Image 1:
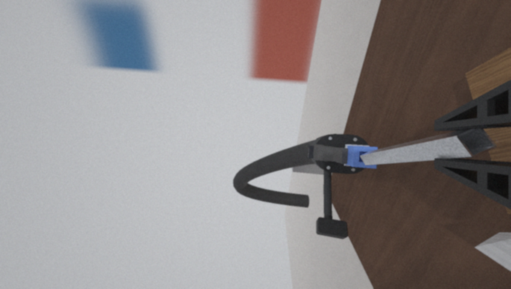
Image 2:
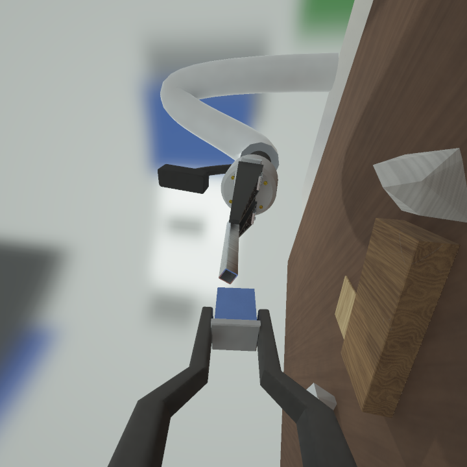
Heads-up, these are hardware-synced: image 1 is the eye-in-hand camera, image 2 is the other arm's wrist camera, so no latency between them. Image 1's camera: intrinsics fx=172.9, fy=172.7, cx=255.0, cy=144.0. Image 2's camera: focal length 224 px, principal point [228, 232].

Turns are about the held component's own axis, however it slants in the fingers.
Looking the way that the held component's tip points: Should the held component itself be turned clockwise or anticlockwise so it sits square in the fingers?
Clockwise

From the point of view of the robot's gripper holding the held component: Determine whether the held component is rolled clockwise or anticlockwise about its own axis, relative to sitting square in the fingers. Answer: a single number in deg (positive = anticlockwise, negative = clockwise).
27

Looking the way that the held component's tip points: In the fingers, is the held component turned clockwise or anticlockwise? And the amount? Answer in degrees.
27° anticlockwise

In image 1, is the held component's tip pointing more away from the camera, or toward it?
Away
